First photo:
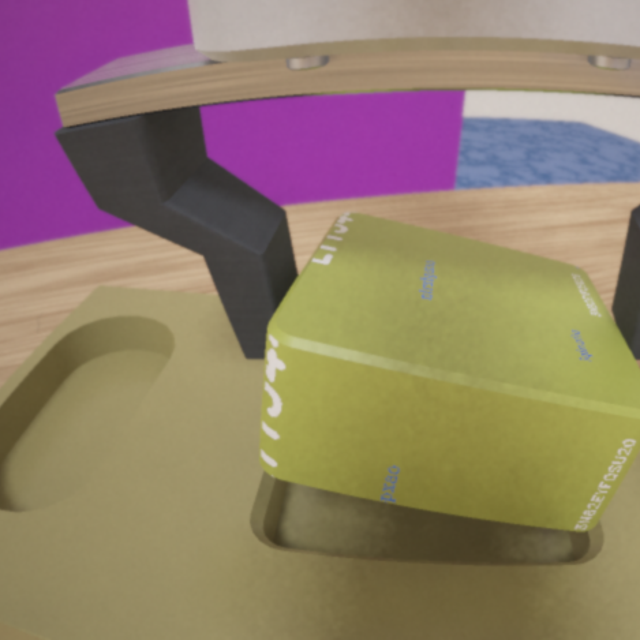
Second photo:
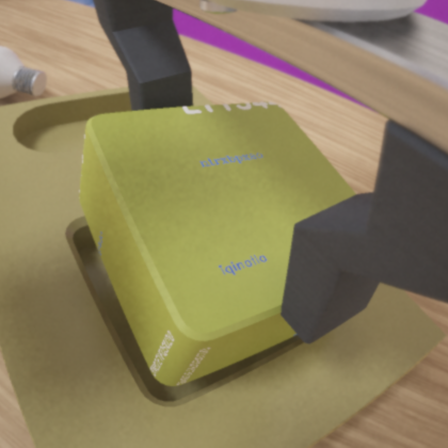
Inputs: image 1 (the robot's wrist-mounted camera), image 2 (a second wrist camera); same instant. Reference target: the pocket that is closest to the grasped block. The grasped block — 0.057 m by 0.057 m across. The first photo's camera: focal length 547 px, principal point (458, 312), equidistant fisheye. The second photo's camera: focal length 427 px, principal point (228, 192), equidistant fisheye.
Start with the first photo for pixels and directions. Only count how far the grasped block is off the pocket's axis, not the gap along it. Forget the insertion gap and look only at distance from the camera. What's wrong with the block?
Too far from the camera.
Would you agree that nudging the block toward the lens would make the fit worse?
No
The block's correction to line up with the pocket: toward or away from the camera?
Toward
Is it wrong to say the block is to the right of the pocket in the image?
No
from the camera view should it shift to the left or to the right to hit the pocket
to the left
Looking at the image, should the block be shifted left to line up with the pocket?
Yes
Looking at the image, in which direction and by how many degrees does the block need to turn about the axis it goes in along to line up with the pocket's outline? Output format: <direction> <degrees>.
counterclockwise 2
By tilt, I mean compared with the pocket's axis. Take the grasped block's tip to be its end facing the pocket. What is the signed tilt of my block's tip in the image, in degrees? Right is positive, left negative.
-8°
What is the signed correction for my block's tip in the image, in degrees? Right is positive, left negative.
8°
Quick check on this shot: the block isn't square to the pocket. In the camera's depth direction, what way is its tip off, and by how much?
Toward the camera, 3°
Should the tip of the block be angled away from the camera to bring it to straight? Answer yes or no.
yes
